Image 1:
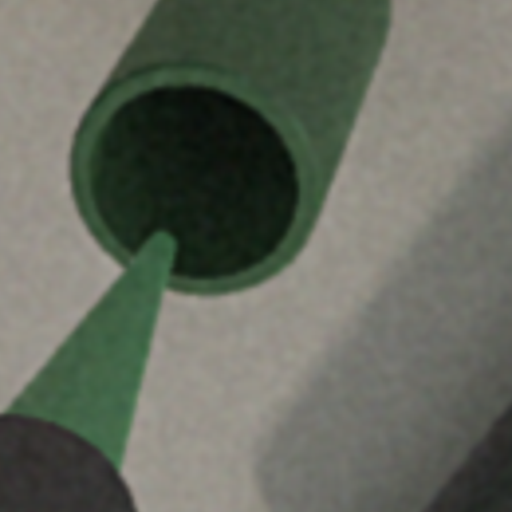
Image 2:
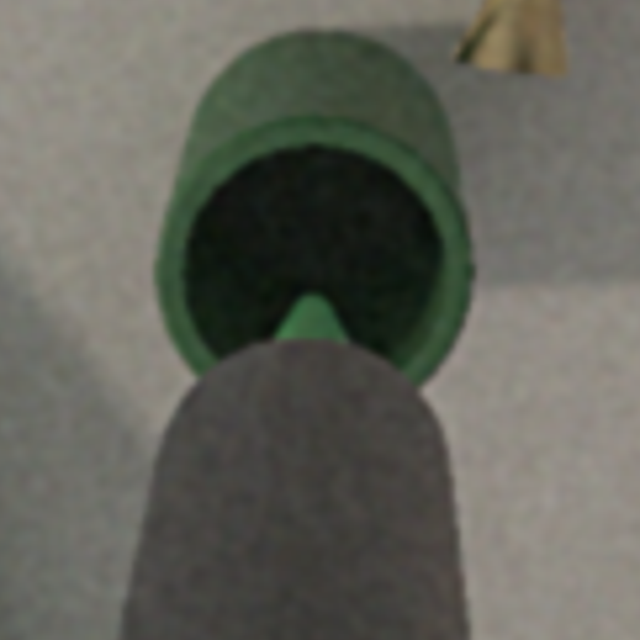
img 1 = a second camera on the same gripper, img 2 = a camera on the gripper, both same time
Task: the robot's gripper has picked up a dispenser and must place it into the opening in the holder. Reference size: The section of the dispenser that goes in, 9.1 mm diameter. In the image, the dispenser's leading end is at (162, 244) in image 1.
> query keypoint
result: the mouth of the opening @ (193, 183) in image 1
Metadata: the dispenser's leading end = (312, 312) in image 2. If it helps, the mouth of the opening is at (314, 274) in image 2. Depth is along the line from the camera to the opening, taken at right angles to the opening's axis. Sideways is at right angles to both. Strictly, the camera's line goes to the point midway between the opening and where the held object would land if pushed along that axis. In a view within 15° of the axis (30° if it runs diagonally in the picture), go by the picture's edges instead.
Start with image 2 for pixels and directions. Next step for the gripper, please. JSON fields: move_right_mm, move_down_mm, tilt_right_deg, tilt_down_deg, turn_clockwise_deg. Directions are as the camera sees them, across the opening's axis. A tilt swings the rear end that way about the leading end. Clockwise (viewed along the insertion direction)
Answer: {"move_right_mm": 0.0, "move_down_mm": 0.0, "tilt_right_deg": 0, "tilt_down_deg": 0, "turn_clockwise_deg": 0}
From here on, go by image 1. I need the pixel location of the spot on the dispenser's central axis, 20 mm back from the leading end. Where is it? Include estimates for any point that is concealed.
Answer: (88, 390)
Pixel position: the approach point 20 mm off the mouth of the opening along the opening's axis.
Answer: (127, 313)
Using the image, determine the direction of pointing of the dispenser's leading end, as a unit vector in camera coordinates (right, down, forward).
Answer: [0.17, -0.37, 0.91]
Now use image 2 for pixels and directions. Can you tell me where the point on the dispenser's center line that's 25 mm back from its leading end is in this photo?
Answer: (306, 428)
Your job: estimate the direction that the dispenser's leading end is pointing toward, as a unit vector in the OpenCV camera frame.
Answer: [-0.07, -0.19, 0.98]
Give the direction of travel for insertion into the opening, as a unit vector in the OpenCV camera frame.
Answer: [-0.07, -0.19, 0.98]
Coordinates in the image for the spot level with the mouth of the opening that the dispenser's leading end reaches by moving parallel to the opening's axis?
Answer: (314, 274)
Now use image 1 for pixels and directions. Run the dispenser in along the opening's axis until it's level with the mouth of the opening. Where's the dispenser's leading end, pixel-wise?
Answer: (193, 183)
